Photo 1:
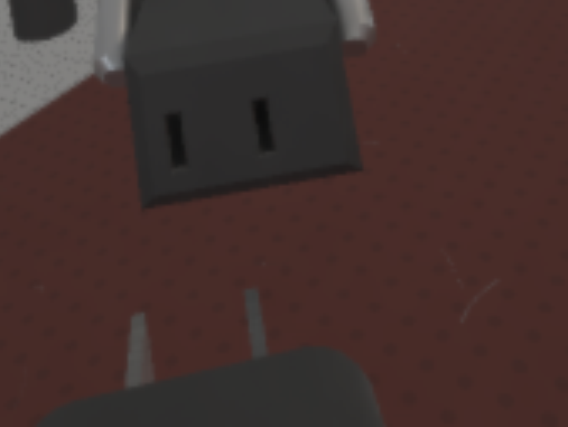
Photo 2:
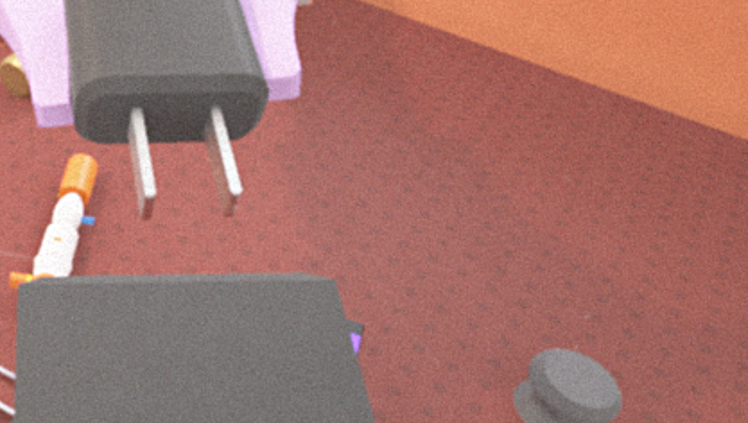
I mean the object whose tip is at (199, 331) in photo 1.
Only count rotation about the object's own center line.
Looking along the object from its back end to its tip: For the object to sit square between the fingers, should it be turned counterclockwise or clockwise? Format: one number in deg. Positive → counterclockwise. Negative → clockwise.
-9.5
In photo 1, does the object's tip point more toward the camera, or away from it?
away
